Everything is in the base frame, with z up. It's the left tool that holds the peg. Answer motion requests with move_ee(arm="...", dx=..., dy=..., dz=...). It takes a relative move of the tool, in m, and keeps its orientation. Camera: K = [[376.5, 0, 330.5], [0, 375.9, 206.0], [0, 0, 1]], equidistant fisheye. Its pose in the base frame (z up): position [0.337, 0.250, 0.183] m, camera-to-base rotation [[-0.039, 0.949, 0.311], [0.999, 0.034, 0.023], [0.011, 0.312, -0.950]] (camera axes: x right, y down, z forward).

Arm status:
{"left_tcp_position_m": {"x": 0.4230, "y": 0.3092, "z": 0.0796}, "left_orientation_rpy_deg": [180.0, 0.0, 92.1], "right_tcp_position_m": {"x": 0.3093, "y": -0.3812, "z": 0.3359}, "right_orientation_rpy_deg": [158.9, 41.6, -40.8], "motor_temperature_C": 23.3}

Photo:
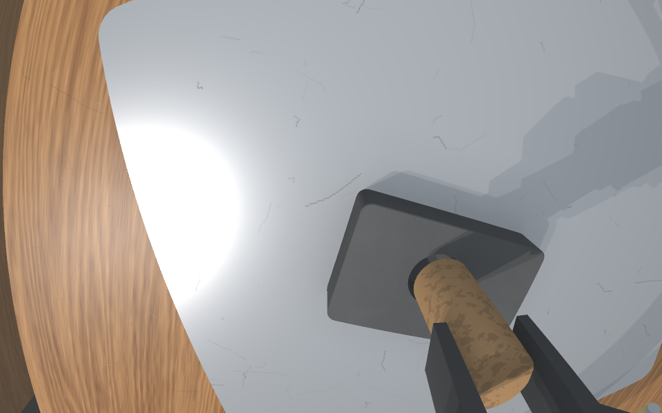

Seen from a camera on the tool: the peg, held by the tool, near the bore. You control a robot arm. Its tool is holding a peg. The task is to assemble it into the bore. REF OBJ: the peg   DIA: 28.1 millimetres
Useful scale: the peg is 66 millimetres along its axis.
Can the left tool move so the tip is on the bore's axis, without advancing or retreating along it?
move_ee(arm="left", dx=0.0028, dy=0.0000, dz=0.0000)
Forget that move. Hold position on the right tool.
move_ee(arm="right", dx=0.0000, dy=0.0000, dz=0.0000)
